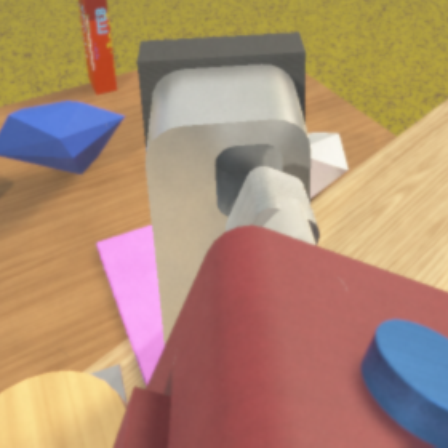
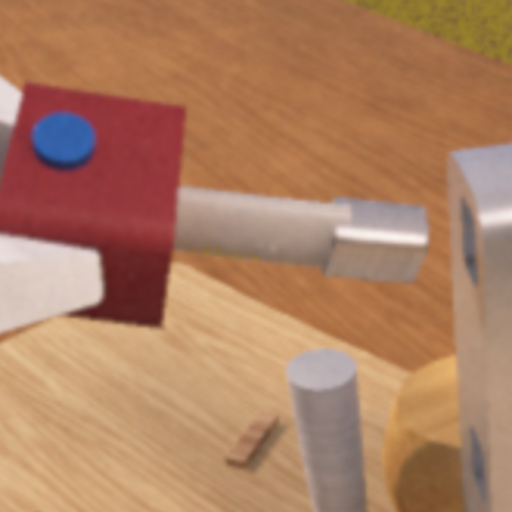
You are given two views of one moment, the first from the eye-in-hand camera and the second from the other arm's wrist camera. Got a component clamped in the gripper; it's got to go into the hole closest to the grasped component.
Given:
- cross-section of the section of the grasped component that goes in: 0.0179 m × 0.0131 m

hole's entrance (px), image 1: (249, 181)
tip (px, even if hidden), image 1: (264, 207)
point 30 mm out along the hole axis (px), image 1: (261, 278)
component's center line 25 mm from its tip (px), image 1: (277, 269)
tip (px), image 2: (418, 245)
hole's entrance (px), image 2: (469, 241)
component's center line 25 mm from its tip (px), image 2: (310, 235)
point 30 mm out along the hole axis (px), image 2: (341, 258)
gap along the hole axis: 12.4 mm
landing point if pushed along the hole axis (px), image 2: (471, 238)
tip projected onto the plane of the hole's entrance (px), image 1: (259, 172)
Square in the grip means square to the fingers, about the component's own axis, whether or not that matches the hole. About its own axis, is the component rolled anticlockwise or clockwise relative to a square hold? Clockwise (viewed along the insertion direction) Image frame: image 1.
clockwise
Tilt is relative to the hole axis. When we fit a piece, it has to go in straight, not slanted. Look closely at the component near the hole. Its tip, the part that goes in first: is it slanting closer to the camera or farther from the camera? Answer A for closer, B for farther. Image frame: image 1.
B
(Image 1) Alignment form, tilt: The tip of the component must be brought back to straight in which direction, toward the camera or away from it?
The tip must be brought back 14° toward the camera.
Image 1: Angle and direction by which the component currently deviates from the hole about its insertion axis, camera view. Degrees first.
26° clockwise
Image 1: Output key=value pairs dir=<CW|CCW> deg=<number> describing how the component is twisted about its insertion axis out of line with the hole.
dir=CW deg=26
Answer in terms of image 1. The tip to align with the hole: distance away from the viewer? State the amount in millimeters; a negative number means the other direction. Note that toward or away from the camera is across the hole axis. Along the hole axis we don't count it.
2.1
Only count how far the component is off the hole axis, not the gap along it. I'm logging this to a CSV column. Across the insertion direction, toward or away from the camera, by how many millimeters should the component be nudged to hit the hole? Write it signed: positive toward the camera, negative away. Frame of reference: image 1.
-2.1
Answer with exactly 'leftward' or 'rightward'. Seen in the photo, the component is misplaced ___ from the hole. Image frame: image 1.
rightward
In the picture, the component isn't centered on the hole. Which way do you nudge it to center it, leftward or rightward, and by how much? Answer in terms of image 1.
Leftward, 2.6 mm
